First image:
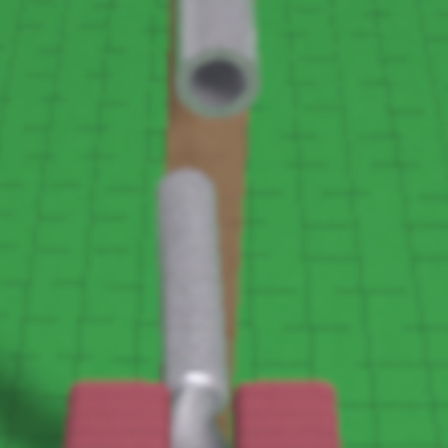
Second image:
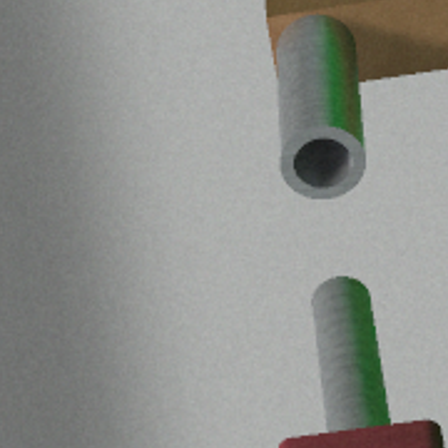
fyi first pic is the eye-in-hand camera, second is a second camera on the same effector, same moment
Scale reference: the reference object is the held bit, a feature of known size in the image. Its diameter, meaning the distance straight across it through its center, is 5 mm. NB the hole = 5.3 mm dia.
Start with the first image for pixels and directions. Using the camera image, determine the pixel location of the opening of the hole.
(217, 83)

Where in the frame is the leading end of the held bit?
(185, 189)

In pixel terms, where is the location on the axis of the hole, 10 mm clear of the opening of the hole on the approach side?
(220, 144)

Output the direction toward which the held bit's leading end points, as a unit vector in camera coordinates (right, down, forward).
[-0.04, -0.51, 0.86]

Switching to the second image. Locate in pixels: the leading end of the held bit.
(340, 297)

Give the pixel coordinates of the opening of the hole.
(322, 163)

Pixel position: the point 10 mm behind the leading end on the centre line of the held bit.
(350, 368)

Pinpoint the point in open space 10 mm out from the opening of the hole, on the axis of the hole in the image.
(326, 227)

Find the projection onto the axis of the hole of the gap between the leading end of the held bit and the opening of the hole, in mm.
16.1

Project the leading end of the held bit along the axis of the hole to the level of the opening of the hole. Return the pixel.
(333, 191)

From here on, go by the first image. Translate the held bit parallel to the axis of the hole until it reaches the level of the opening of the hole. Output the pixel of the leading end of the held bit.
(183, 87)

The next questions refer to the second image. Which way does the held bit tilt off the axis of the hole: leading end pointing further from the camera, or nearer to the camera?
further

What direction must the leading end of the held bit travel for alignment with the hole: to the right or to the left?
left

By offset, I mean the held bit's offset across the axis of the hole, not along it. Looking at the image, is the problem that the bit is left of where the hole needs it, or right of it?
It's right of it.

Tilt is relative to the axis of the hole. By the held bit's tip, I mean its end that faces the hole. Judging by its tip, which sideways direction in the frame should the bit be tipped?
Right

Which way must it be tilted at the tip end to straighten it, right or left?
right

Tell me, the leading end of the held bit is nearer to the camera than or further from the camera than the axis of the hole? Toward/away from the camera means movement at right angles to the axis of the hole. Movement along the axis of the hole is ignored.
further

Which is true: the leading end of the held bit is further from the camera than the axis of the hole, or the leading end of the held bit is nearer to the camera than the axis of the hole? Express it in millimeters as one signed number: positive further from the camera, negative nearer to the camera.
3.1

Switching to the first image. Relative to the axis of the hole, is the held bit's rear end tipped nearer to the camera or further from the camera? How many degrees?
3° further

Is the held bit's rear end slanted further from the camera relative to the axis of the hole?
yes
